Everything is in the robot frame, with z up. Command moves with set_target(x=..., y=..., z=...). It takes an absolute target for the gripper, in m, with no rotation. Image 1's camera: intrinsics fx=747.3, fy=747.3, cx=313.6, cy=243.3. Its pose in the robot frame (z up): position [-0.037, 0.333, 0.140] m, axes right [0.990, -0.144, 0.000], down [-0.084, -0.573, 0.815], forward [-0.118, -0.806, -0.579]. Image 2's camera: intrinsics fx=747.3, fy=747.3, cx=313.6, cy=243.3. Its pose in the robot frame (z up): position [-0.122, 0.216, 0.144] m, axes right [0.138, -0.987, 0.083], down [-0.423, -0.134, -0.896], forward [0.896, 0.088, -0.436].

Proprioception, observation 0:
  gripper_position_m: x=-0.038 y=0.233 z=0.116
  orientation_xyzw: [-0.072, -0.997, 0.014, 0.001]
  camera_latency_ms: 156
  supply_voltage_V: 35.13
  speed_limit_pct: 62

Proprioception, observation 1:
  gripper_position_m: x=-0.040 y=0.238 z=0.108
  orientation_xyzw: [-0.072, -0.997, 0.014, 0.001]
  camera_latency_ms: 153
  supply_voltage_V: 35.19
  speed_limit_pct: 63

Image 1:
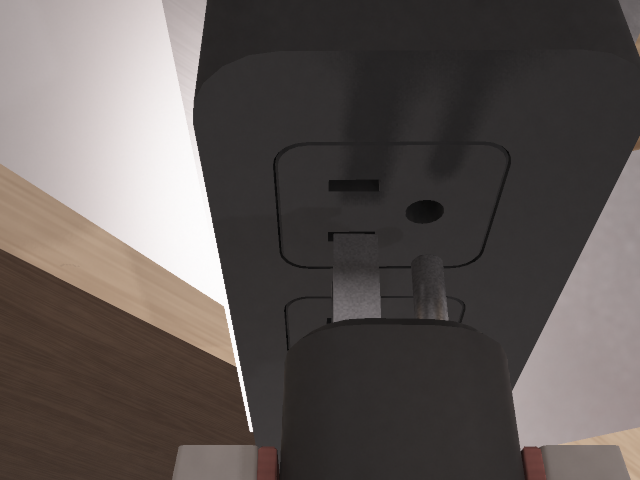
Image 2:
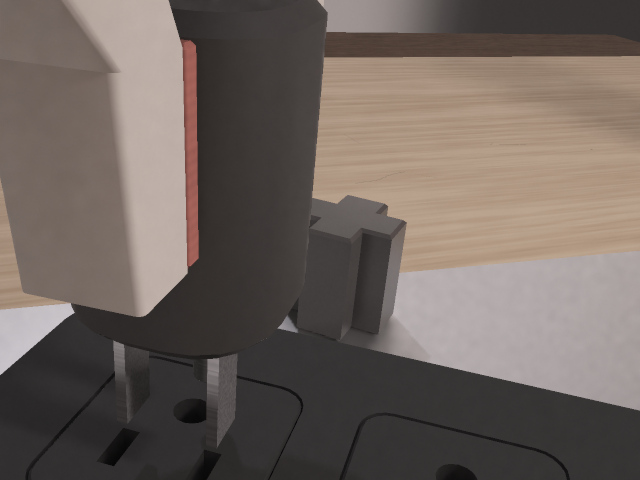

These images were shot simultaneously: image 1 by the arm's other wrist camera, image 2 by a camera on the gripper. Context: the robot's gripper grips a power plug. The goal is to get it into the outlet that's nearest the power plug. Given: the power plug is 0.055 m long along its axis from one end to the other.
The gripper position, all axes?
x=-0.040 y=0.238 z=0.108
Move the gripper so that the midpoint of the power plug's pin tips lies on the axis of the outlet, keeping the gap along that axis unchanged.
set_target(x=-0.040, y=0.241, z=0.108)
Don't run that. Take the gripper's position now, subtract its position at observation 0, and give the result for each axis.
x=-0.002 y=0.005 z=-0.008
